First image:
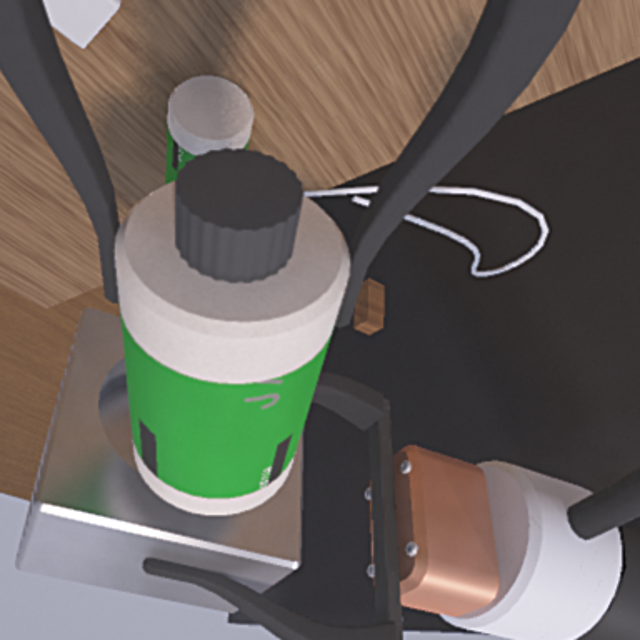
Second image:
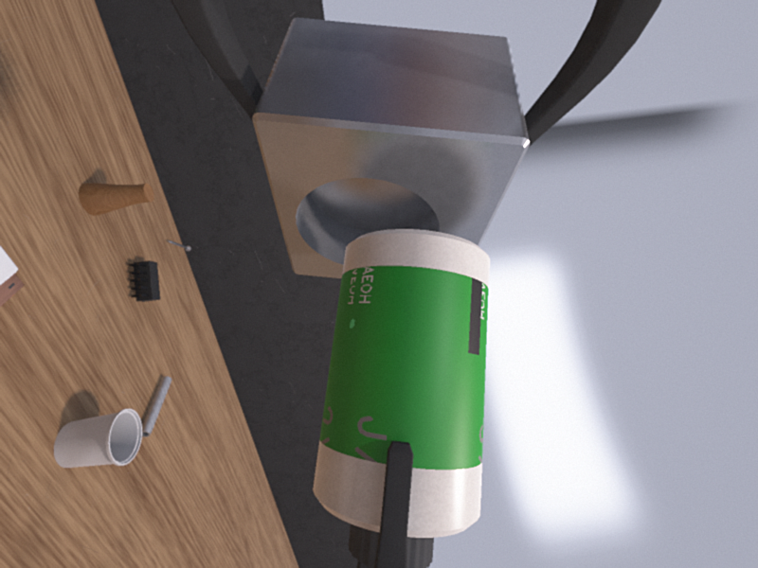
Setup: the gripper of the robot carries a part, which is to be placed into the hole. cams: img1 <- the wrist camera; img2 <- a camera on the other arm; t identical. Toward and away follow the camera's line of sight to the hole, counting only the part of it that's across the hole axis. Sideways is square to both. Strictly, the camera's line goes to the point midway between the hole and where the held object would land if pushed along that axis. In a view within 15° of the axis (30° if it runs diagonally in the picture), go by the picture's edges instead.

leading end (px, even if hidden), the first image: [213, 447]
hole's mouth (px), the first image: [180, 415]
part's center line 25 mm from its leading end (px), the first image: [218, 395]
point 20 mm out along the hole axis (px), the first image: [201, 380]
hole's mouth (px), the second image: [367, 231]
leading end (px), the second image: [416, 253]
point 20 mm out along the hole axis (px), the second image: [361, 277]
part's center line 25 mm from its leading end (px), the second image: [409, 328]
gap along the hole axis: 13.5 mm
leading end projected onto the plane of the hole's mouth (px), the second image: [417, 221]
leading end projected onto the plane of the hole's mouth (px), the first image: [198, 467]
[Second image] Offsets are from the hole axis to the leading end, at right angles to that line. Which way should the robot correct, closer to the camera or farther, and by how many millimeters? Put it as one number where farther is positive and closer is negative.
+7.4 mm
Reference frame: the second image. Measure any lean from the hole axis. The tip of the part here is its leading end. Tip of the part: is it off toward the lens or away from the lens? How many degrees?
Toward the lens, 17°
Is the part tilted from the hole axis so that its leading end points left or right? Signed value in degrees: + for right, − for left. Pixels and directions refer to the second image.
1
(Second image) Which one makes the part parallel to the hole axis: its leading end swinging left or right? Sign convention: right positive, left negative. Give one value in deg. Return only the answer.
-1
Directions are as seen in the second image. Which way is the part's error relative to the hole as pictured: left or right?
Right
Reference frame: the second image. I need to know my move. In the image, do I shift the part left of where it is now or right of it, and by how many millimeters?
Left of it, 17.7 mm
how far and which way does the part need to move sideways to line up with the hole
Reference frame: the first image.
14.0 mm left
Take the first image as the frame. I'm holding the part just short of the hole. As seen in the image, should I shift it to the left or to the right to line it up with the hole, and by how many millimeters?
To the left, 14.0 mm
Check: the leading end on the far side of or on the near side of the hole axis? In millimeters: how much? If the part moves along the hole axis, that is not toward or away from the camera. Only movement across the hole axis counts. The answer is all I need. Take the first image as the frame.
13.1 mm to the near side
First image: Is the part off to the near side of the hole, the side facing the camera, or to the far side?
near
